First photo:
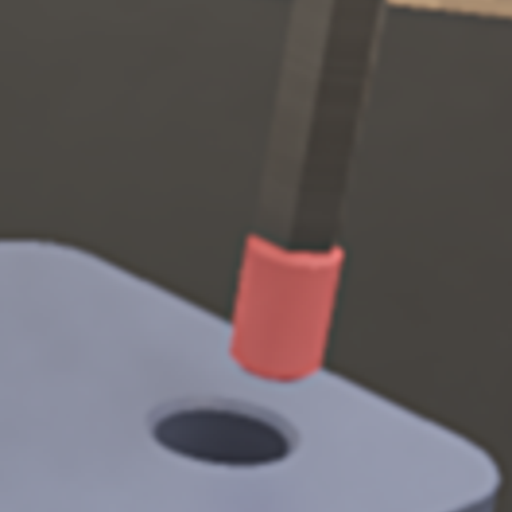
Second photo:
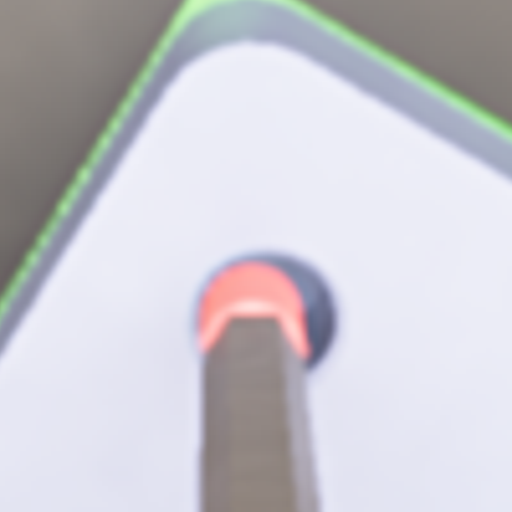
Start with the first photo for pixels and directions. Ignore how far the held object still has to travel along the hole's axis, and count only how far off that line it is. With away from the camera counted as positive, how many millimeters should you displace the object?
-1.3 mm

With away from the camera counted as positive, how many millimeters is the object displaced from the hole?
1.3 mm

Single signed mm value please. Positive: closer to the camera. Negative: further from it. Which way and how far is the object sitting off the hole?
-1.3

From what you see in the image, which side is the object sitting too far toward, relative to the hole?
The right

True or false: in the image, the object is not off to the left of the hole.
True

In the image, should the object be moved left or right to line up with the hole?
Left

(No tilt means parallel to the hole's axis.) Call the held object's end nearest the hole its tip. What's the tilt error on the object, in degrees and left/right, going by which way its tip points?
2° left

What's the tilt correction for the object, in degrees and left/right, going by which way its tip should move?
2° right

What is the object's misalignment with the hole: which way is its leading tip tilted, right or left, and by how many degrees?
Left, 2 degrees
